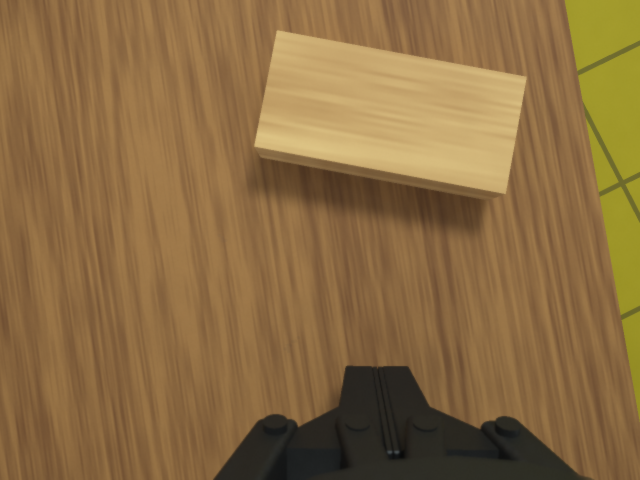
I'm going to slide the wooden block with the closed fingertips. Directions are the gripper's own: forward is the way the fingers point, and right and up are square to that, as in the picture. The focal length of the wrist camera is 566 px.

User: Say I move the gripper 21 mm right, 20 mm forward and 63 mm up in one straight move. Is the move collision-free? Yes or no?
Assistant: No
